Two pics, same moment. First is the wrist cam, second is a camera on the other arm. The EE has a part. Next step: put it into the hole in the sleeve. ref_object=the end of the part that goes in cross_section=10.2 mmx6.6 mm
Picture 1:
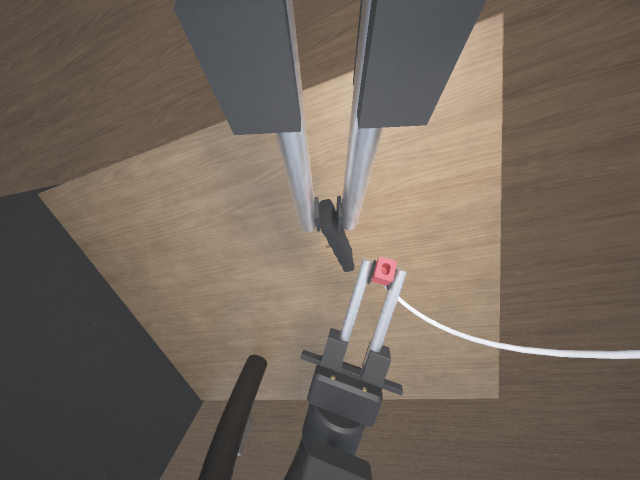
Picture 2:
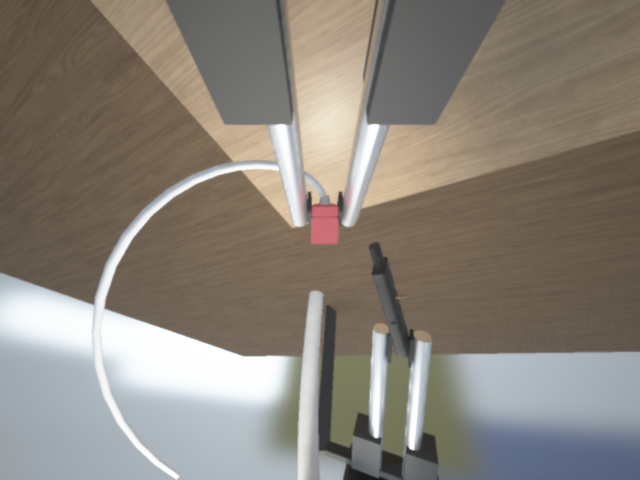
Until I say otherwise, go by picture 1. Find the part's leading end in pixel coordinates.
(351, 266)
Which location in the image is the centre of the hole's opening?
(385, 268)
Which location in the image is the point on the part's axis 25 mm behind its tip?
(345, 253)
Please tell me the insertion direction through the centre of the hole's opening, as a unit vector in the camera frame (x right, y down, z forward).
[0.03, 0.36, 0.93]
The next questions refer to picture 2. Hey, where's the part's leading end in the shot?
(373, 245)
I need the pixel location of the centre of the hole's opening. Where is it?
(324, 240)
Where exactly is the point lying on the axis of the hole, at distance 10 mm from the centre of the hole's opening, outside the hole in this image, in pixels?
(324, 254)
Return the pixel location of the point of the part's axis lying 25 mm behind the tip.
(383, 278)
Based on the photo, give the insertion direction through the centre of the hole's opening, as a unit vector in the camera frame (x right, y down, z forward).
[0.00, -0.98, -0.19]
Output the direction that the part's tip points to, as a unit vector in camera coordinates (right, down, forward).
[-0.33, -0.90, -0.28]
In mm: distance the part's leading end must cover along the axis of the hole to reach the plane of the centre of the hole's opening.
2 mm
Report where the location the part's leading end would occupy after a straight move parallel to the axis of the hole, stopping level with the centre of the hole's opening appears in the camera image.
(374, 242)
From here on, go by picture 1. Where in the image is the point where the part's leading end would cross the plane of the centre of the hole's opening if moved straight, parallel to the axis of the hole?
(350, 266)
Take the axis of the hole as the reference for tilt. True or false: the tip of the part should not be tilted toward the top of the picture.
False
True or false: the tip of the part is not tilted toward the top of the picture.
True
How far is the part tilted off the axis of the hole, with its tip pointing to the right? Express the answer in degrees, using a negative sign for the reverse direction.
16
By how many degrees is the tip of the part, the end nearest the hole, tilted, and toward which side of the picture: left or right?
16° to the right
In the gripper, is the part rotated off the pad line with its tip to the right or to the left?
Right
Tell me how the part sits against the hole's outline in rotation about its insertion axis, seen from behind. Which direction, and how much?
Counterclockwise, 20 degrees
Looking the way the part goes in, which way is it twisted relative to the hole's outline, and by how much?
Counterclockwise, 20°
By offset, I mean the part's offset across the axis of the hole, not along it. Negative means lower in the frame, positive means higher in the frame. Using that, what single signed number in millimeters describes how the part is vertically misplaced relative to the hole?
+2 mm
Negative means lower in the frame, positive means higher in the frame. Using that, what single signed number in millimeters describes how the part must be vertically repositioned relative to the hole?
-2 mm
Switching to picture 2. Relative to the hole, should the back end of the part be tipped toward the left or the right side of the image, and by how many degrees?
Toward the left side, 18 degrees
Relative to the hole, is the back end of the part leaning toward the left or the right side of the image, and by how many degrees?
Toward the right side, 18 degrees
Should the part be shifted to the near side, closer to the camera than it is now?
No
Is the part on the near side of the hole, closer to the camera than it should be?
Yes
